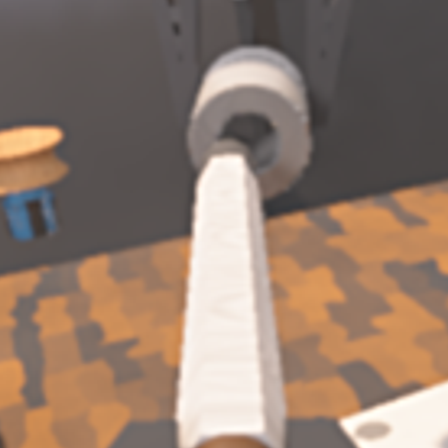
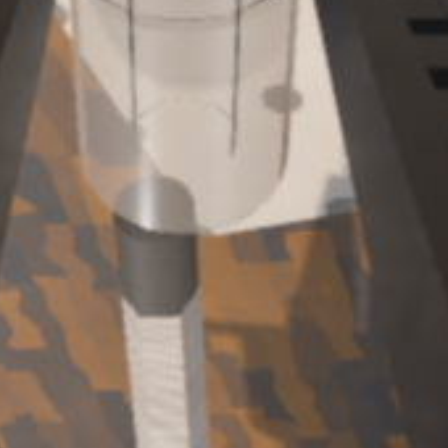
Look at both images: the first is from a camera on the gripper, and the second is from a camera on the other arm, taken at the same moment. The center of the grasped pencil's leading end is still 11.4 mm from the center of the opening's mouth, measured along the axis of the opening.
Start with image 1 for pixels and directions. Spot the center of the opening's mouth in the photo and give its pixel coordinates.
(249, 143)

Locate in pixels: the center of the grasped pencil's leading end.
(227, 165)

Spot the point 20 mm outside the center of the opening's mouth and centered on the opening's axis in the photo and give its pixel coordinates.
(246, 171)

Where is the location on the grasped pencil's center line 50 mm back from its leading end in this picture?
(228, 230)

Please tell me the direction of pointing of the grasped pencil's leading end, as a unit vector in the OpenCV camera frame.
[-0.03, -0.31, 0.95]

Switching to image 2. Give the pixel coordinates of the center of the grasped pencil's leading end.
(153, 201)

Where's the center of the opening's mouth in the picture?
(184, 143)

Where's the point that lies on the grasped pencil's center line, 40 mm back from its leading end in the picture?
(170, 416)

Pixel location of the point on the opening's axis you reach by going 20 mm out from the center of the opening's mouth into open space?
(184, 257)

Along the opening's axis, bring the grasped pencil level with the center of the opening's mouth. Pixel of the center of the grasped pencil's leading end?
(152, 134)

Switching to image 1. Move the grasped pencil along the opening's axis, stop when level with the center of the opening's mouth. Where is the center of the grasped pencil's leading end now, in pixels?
(230, 149)

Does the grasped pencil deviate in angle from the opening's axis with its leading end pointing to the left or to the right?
Left

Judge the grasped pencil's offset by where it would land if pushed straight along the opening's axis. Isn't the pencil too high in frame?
No

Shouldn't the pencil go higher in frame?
Yes

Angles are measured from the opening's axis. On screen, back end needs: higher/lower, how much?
Lower, 4°

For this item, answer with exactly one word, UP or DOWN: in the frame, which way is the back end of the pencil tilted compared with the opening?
UP
